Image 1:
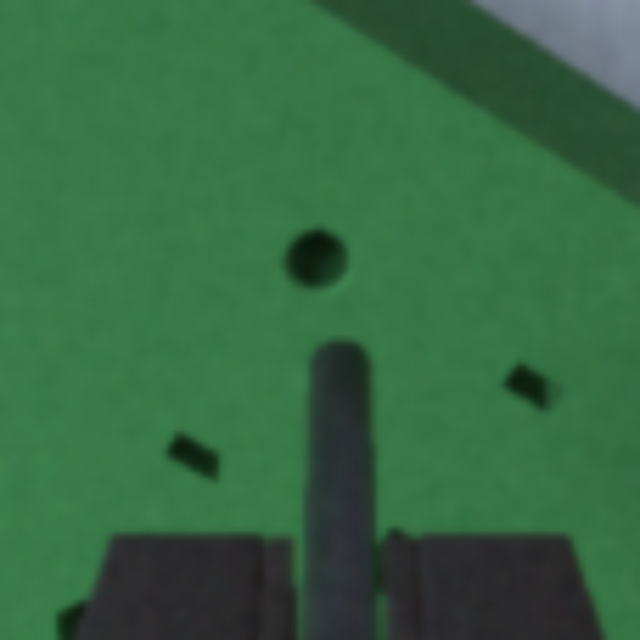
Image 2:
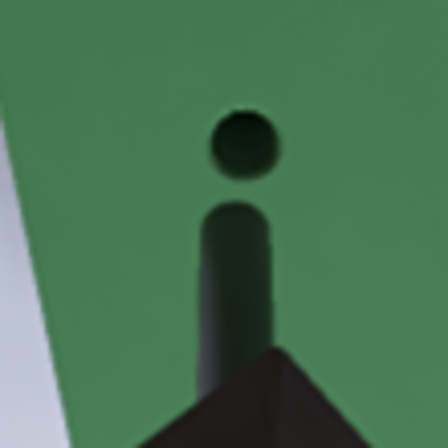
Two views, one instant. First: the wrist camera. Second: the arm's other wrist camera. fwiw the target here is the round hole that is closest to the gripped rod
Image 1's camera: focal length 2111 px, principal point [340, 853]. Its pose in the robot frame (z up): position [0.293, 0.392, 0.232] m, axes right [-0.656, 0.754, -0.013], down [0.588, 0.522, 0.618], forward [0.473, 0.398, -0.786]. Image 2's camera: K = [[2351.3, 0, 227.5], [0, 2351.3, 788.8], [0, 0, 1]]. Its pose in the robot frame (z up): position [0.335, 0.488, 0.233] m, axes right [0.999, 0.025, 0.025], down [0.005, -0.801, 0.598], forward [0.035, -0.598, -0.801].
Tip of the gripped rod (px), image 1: [340, 369]
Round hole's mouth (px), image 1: [319, 262]
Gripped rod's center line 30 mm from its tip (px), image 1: [340, 596]
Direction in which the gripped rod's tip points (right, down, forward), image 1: [0.00, -0.60, 0.80]
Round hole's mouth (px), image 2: [244, 144]
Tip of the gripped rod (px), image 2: [235, 234]
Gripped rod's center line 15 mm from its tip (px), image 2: [236, 348]
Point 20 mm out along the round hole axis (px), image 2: [254, 272]
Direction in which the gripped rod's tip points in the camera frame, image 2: [0.00, -0.60, 0.80]
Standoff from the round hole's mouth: 17.7 mm
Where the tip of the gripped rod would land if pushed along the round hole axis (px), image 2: [227, 124]
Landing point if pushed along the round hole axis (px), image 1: [343, 263]

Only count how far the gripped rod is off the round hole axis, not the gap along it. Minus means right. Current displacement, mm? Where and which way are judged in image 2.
1.0 mm

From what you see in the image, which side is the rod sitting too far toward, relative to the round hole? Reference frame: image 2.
The left

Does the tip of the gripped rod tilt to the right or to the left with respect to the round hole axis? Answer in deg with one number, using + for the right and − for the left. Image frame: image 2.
+1.4

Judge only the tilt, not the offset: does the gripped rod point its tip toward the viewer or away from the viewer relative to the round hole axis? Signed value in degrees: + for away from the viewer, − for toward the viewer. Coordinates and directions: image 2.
-0.1

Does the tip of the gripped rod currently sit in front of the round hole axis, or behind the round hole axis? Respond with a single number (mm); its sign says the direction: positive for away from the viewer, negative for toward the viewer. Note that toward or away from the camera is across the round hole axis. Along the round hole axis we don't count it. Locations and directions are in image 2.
-1.4

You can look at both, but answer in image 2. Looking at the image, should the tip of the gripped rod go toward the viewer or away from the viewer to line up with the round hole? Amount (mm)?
Away, 1.4 mm

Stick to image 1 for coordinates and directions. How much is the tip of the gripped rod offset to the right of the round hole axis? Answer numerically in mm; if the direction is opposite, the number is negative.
+1.7

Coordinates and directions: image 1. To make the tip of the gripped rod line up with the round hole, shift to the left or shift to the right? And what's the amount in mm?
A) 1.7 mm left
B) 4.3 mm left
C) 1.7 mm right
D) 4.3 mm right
A
